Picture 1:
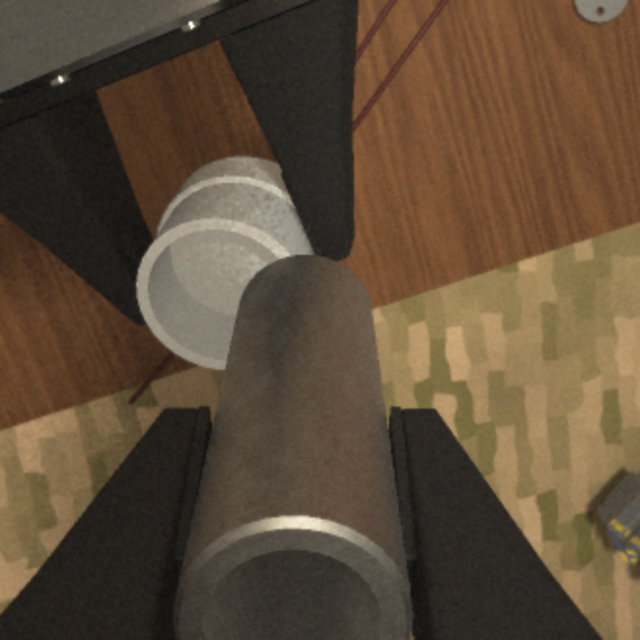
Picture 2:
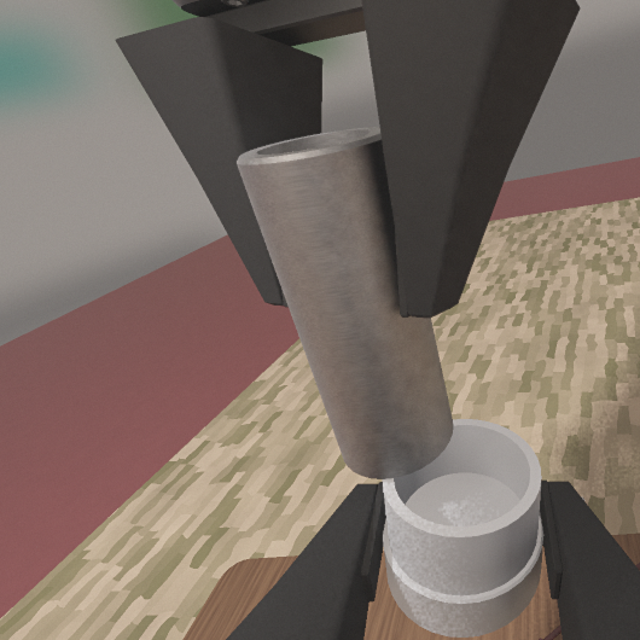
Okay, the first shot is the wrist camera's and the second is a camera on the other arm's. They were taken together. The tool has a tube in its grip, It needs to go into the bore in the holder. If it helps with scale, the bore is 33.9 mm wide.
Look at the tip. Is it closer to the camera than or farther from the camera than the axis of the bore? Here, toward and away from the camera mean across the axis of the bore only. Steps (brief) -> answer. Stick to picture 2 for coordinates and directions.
Picture 2: tip at [398, 434], bore at [462, 469]
Picture 1: tip at [305, 317], bore at [221, 296]
Let g be the gap along the axis, d the offset away from picture 2's camera, and s the offset to the right in picture 2
s ≈ -15.8 mm
In picture 2 it looks 9.2 mm out along the axis: 0.72 g + 0.69 d + 0.06 s = 9.2
In picture 1 it looks 18.8 mm across the axis (right is positive): 0.78 d - 0.62 s = 18.8
Solving: g = 3.0 mm, d = 11.5 mm
Final answer: farther
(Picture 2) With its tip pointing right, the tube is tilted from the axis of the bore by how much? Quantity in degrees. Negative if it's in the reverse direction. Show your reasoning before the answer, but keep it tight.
Tip at [398, 434]
50 mm back along its center line: [349, 261]
If it were straight, that would be at [382, 255]
The difference has a component of 32.7 px left
At about 4.6 px/mm, that's 32.7 / 4.6 = 7.1 mm
Its back end leans asin(7.1 / 50) = 8° that way, so its tip points right
Final answer: 8
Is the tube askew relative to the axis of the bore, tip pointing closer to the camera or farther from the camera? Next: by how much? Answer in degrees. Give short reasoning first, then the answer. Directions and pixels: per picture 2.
If it were straight, the tube would be seen about 51° from end-on
It's seen about 50° from end-on
Its back end leans 51 - 50 = 1° closer to the camera, so its tip points farther from the camera
Final answer: farther, 1 degree
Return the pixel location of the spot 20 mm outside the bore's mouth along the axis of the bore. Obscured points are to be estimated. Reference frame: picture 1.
[198, 353]
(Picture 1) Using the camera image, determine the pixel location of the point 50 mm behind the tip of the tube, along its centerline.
[298, 478]
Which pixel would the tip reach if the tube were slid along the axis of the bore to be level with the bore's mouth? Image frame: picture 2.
[398, 443]
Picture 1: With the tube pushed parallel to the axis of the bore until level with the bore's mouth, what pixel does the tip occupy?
[306, 309]
